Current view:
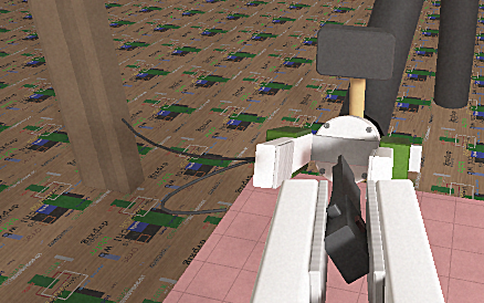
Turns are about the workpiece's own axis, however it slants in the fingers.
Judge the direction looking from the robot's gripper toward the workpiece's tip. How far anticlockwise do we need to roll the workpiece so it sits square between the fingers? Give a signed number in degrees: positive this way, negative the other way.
-31
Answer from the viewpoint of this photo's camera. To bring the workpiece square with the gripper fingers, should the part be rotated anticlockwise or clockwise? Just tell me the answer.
Clockwise
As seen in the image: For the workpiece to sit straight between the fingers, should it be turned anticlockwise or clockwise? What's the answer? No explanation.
Clockwise
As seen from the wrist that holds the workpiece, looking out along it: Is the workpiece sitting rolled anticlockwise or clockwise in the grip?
Anticlockwise
